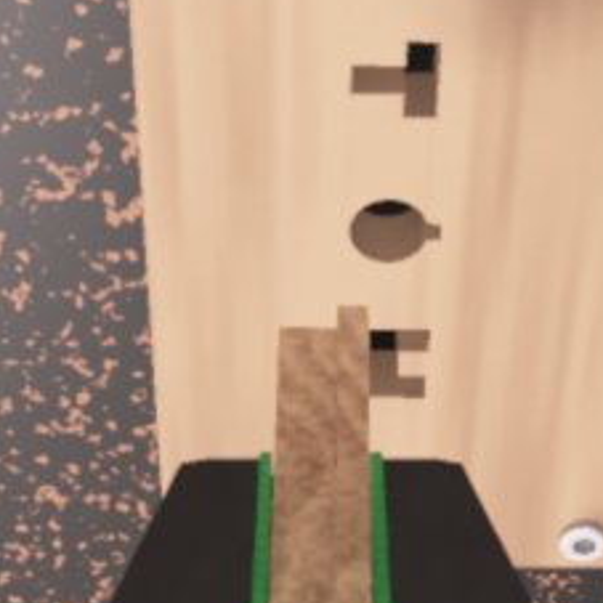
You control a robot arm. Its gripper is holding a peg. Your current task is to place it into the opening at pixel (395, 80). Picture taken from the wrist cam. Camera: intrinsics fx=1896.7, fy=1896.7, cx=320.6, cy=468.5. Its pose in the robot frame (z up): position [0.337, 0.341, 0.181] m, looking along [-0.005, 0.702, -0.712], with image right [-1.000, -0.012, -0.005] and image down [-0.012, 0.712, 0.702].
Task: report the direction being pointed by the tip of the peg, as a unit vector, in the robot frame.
[0.00, -0.07, -1.00]
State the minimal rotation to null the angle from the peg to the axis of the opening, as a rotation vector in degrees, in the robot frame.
[4, 0, 0]
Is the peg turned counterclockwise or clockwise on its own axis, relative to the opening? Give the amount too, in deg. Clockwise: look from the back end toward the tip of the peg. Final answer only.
1 degree counterclockwise
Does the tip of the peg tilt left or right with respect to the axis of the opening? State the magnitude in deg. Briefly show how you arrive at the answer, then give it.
Tip at (323, 336)
20 mm back along its center line: (321, 525)
If it were straight, that would be at (322, 511)
The difference has a component of 1.9 px left
At about 13.42 px/mm, that's 1.9 / 13.42 = 0.1 mm
Its back end leans asin(0.1 / 20) = 0° that way
Answer: 0 degrees
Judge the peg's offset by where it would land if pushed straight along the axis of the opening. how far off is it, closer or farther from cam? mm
farther, 7.6 mm
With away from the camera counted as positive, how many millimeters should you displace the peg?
-7.6 mm
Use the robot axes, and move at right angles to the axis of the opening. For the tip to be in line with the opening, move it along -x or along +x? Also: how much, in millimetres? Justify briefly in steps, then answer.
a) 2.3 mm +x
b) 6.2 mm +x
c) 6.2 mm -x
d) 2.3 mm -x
Move right ≈ 6.5 mm, along [-1.00, -0.04, 0.00]
Move farther from the camera ≈ -7.6 mm, along [-0.04, 1.00, 0.00]
x: 6.5 × -1.0 + -7.6 × -0.04 = -6.2 mm
Answer: c
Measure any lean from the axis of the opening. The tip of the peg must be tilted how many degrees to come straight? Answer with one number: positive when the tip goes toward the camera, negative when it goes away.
-4°
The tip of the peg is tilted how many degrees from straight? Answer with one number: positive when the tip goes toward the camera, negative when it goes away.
+4°
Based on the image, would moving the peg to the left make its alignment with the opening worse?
Yes
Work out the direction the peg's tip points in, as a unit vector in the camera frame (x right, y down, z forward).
[0.01, -0.75, 0.66]
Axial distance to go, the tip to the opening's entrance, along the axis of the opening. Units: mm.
25.5 mm
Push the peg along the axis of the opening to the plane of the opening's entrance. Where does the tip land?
(324, 153)
